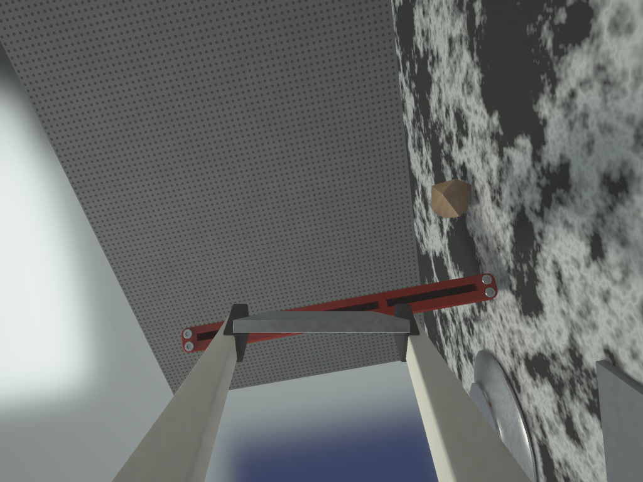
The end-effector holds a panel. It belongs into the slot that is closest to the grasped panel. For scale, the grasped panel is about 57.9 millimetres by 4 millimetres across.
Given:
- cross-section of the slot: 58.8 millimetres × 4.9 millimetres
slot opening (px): (334, 312)
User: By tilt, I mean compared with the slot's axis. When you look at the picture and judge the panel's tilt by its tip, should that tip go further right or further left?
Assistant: The tip should go further right.
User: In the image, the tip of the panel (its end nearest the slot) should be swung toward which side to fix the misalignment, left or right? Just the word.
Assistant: right
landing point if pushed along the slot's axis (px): (326, 314)
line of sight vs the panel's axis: 2.2°
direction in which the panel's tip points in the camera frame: [0.00, 0.14, 0.99]
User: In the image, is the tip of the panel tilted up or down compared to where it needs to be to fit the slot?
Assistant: up
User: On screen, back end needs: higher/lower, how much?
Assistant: Higher, 2.2°
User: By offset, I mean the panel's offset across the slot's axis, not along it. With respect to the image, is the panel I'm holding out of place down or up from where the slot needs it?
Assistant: down
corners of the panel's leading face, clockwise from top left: (269, 311), (373, 311), (373, 318), (269, 318)
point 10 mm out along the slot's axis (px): (333, 312)
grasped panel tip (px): (321, 314)
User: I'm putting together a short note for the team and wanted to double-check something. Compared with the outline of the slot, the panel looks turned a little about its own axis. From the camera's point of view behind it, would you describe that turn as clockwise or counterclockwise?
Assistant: Clockwise
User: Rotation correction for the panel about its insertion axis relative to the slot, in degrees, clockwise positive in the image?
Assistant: -10.2
